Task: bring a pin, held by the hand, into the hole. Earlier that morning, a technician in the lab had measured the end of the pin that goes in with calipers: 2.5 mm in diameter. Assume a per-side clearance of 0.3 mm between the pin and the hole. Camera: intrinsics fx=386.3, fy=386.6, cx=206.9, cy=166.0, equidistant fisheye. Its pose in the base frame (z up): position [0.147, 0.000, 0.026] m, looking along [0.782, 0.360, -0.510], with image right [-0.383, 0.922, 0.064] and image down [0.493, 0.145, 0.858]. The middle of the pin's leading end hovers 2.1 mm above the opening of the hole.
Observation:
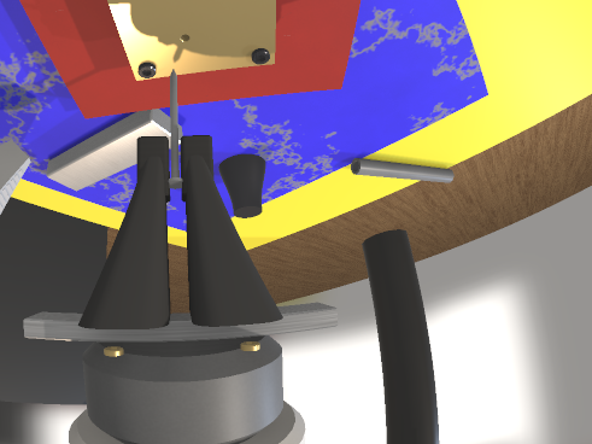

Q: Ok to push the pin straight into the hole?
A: No. Shift the pin 4 mm right and 13 mm toward the camera. Then slide it straight in.
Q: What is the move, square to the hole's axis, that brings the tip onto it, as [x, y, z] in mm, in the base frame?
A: [-13.6, -0.3, 0.0]
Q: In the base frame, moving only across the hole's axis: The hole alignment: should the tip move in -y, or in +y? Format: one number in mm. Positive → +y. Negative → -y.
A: 0
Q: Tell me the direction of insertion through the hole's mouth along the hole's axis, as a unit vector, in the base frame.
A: [0.00, 0.00, -1.00]
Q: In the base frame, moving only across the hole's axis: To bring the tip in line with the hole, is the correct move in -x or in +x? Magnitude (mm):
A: 14 mm -x
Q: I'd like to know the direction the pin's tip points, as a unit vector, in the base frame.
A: [0.00, 0.00, -1.00]
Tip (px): (173, 69)
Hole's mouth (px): (185, 38)
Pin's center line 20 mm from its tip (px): (173, 111)
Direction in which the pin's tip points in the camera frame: [-0.06, -0.86, 0.51]
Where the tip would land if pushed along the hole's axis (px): (173, 65)
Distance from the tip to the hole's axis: 14 mm
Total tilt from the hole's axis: 0°
